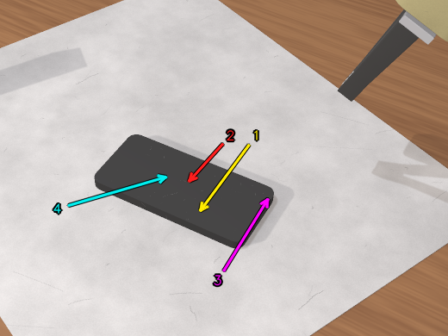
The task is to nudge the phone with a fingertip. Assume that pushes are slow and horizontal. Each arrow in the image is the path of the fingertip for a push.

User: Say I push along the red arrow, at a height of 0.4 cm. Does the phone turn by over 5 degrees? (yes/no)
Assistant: no
